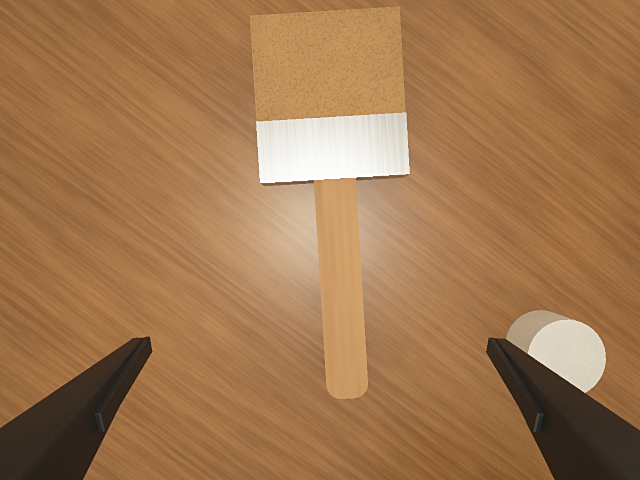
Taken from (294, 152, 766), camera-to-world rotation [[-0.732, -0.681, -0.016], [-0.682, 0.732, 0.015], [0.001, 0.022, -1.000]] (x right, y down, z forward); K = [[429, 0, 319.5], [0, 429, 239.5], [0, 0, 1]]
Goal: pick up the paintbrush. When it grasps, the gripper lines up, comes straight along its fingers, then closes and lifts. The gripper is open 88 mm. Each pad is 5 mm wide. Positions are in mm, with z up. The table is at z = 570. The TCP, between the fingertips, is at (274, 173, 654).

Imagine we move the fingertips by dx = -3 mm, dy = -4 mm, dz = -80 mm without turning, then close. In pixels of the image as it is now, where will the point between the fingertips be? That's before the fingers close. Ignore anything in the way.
(330, 293)

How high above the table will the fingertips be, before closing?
4 mm

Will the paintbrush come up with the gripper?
Yes.
